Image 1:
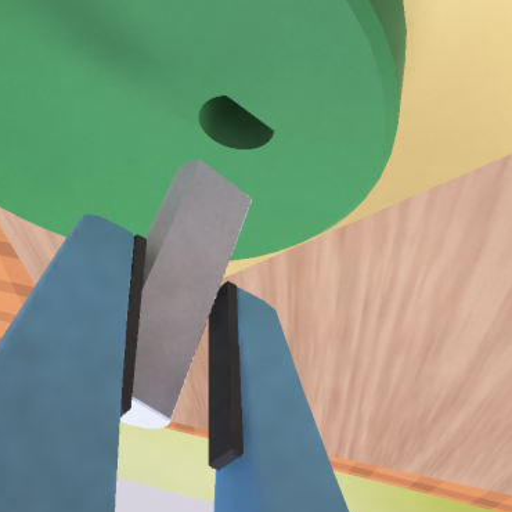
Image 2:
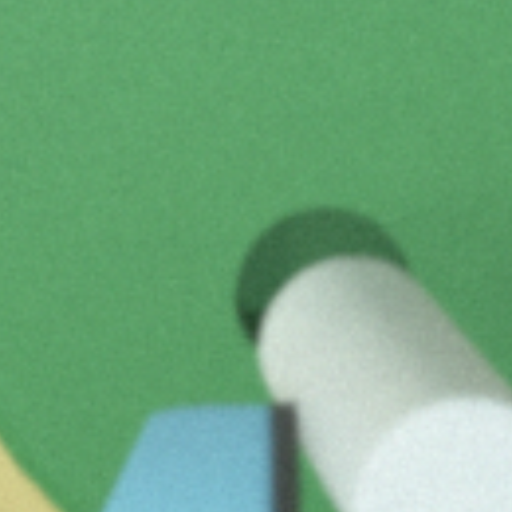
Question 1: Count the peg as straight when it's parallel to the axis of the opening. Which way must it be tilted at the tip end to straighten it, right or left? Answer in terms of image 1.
left

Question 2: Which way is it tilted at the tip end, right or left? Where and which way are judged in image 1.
right

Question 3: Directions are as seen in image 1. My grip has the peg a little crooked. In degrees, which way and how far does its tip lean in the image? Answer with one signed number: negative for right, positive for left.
-5.0°

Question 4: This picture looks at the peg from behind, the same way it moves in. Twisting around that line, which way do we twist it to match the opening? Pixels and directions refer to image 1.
Clockwise.

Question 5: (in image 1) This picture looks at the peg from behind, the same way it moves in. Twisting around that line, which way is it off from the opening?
Counterclockwise.

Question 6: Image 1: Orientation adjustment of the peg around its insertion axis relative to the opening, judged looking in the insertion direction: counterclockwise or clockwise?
clockwise

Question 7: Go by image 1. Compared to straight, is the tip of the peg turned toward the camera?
No
